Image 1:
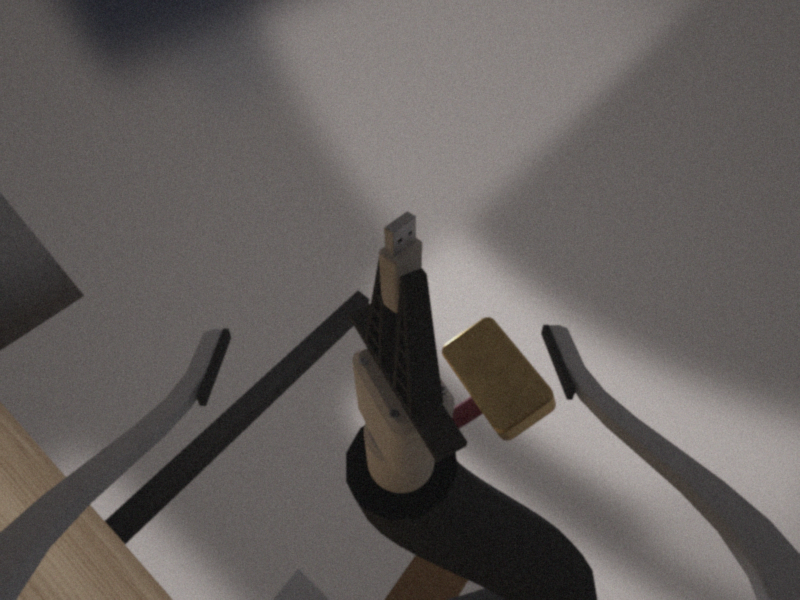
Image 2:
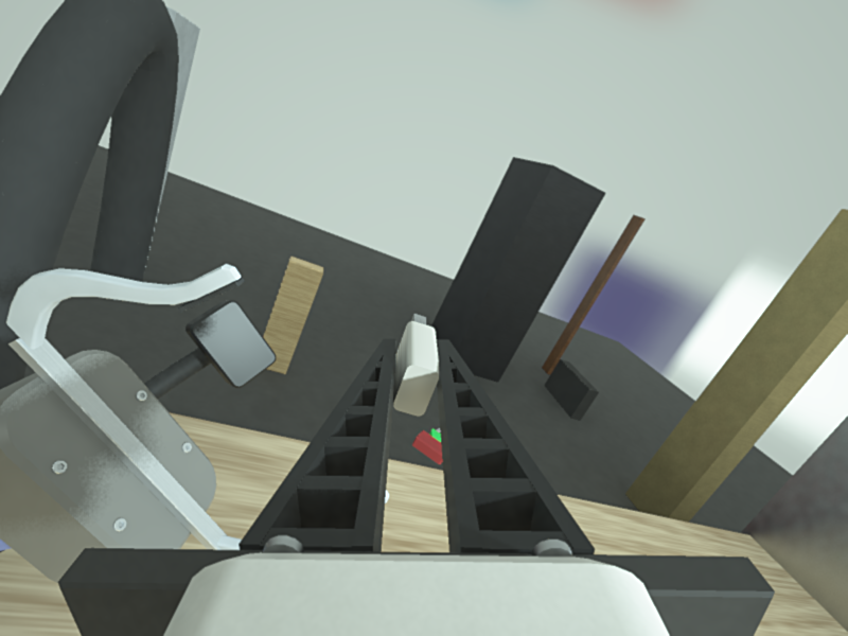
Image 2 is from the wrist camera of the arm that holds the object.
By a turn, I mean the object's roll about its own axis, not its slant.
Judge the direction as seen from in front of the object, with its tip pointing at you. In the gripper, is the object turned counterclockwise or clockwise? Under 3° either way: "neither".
Counterclockwise
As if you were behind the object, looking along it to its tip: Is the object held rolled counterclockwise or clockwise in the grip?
Clockwise
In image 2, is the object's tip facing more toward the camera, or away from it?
Away
